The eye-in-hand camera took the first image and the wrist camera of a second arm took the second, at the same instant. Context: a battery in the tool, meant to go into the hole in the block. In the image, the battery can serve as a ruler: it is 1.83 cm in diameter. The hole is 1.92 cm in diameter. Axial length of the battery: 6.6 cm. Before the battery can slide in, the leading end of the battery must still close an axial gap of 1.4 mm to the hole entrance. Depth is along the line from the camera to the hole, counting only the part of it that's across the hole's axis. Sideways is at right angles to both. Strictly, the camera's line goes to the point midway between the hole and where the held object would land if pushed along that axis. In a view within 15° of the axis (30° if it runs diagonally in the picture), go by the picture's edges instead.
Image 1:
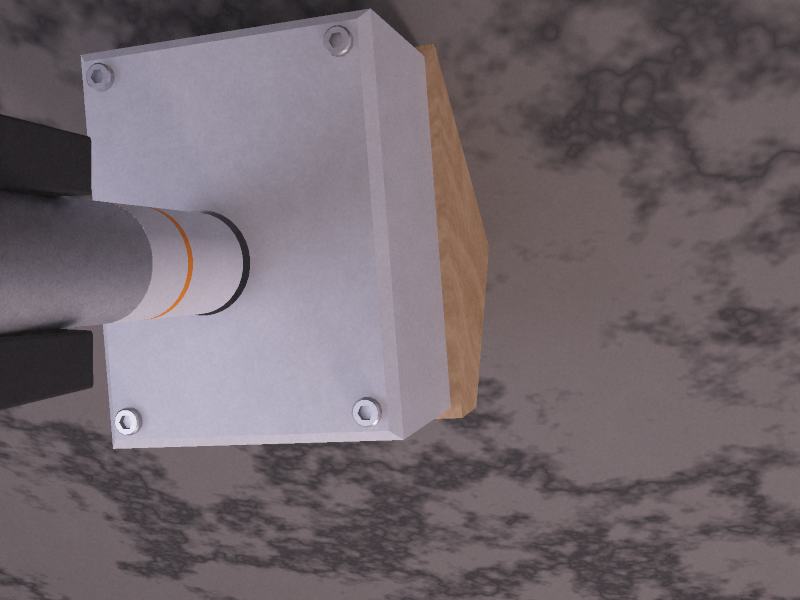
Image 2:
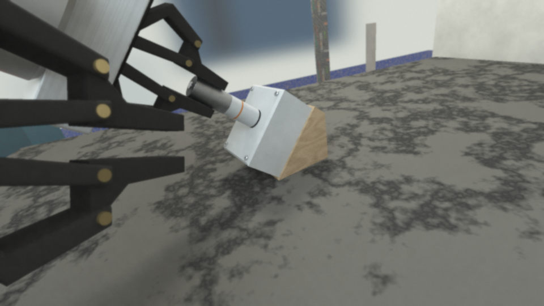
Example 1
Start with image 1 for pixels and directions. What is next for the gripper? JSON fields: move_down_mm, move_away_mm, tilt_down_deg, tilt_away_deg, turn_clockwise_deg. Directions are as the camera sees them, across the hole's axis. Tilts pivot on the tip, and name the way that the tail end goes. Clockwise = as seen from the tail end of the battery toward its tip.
{"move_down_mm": -0.1, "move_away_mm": -0.1, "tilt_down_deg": 0, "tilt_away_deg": 0, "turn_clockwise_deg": 0}
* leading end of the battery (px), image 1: [197, 263]
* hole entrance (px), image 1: [201, 263]
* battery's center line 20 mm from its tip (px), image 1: [138, 263]
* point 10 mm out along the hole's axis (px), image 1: [174, 262]
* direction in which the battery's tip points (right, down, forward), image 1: [0.26, -0.04, 0.96]
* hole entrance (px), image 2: [254, 118]
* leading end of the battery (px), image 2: [253, 118]
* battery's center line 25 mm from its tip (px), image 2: [231, 106]
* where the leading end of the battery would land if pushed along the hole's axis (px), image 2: [254, 118]
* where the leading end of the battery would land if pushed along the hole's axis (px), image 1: [201, 263]
